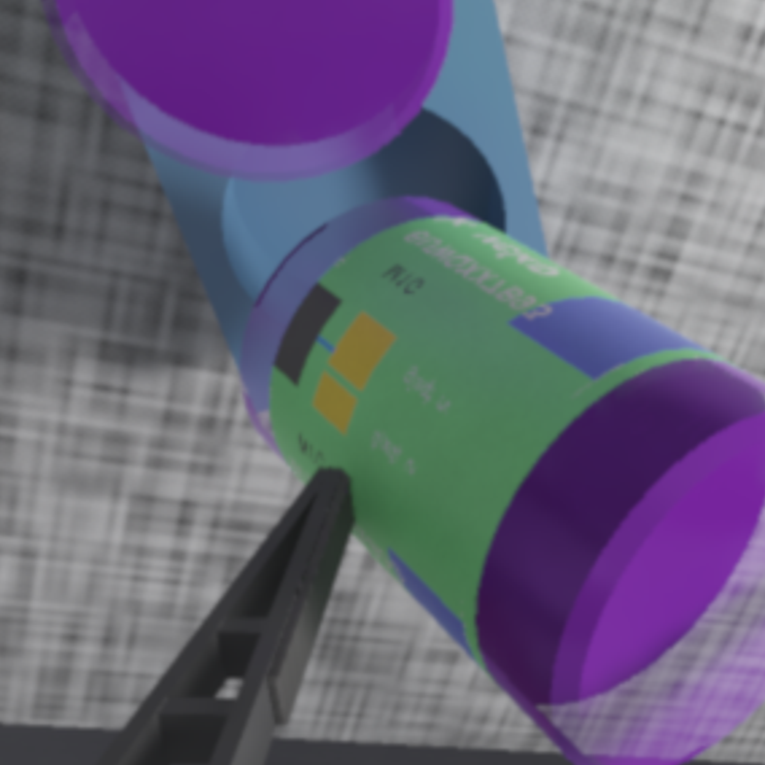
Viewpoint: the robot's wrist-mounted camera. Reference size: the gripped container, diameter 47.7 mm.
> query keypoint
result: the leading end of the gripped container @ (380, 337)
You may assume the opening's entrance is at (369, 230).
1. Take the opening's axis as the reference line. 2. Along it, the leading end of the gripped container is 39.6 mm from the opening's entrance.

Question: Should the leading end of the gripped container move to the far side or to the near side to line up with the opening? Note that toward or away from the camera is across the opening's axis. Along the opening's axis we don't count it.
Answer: Near side
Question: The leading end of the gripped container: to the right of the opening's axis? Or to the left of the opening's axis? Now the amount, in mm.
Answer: Right, 0.6 mm
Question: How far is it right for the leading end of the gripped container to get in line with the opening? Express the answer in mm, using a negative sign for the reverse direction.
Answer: -0.6
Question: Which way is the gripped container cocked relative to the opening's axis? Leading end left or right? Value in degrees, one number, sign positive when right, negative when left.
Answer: -27
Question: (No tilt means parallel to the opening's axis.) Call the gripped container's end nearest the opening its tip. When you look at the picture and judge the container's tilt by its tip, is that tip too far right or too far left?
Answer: The tip is too far left.
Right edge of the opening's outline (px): (506, 223)
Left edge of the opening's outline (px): (223, 237)
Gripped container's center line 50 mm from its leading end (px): (575, 487)
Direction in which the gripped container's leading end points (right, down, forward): [-0.65, -0.39, 0.65]
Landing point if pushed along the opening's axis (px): (372, 234)
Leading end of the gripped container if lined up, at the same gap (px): (376, 331)
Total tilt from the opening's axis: 27 degrees
